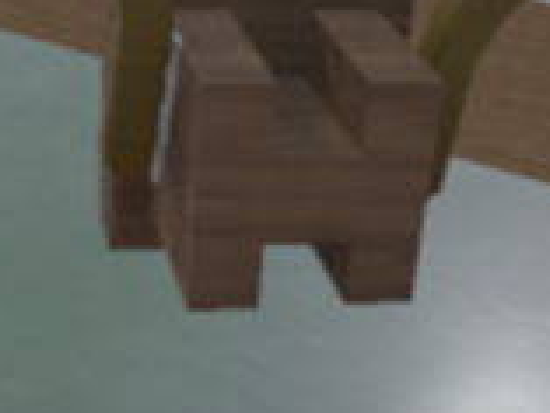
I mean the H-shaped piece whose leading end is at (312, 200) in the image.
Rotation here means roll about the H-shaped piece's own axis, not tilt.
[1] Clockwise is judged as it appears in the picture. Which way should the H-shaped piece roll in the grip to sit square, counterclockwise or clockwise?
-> Clockwise
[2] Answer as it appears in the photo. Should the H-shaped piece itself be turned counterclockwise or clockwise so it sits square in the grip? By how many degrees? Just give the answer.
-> 7 deg clockwise
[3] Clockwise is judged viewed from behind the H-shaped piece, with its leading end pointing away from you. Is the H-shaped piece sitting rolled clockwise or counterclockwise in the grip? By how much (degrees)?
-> 7 deg clockwise
